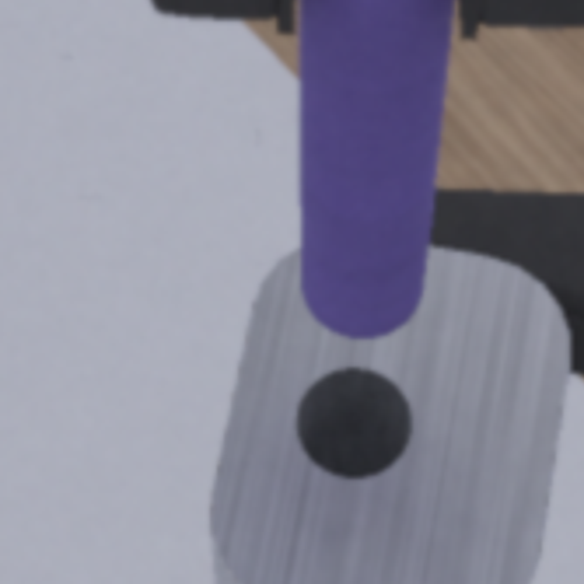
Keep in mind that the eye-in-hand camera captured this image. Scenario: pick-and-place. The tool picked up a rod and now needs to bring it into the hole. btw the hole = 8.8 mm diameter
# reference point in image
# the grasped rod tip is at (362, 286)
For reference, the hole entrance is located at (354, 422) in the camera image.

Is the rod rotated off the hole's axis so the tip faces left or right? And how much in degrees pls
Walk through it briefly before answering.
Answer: Tip at (362, 286)
30 mm back along its center line: (372, 94)
If it were straight, that would be at (375, 99)
The difference has a component of 3.8 px left
At about 17.02 px/mm, that's 3.8 / 17.02 = 0.2 mm
Its back end leans asin(0.2 / 30) = 0° that way
Final answer: 0°
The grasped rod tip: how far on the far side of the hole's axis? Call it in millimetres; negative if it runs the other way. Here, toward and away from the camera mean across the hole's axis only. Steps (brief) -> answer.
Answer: Tip at (362, 286), hole at (354, 422)
Gap along the axis ≈ 18.8 mm
Pushed straight in, it lands at (355, 377)
Its miss has a component of 45.6 px farther from the camera
Scale that way ≈ 12.6 px/mm
Offset = 45.6 / 12.6 = 3.6 mm
Final answer: +3.6
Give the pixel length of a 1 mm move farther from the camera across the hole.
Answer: 12.7
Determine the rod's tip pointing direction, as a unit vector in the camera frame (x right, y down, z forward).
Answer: [-0.02, 0.43, 0.90]
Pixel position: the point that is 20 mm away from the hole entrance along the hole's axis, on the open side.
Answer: (361, 329)
